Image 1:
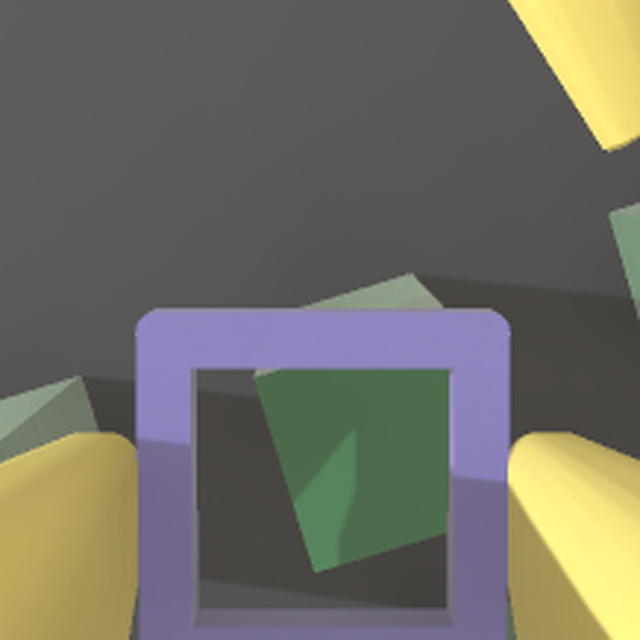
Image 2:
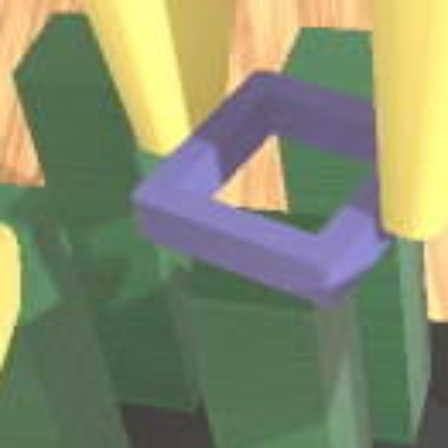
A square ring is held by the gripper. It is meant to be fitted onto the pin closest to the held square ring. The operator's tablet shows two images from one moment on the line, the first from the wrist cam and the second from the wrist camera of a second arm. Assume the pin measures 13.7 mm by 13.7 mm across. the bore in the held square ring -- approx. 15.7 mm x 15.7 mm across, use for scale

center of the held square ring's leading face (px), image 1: [322, 485]
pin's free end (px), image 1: [382, 445]
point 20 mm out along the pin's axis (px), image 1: [393, 491]
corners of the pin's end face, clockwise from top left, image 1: [253, 377], [452, 316], [511, 513], [314, 572]
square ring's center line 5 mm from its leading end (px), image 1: [322, 497]
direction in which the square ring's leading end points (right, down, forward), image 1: [0.00, -0.13, 0.99]
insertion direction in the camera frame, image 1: [0.00, -0.13, 0.99]
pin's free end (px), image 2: [264, 255]
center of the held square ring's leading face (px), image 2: [296, 201]
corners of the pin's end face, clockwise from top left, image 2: [220, 204], [345, 217], [312, 311], [179, 295]
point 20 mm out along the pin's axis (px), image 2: [237, 100]
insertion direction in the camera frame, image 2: [0.12, 0.73, 0.67]
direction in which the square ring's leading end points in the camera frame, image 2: [0.12, 0.73, 0.67]
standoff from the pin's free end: 7.7 mm
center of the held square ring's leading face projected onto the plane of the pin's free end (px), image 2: [305, 258]
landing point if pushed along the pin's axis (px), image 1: [322, 468]
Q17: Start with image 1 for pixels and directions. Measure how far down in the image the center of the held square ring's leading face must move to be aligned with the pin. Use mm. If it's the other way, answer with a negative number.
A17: -1.5
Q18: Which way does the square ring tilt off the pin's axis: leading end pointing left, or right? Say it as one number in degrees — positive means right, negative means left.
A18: 0.0
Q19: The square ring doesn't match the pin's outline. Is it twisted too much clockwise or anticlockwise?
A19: clockwise
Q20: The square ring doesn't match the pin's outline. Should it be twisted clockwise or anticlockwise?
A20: anticlockwise
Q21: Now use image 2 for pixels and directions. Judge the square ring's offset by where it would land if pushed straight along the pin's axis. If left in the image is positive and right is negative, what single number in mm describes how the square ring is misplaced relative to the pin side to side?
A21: -4.0 mm
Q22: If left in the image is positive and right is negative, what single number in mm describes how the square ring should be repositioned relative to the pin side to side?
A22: +4.0 mm
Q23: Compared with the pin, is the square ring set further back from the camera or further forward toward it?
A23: Further forward
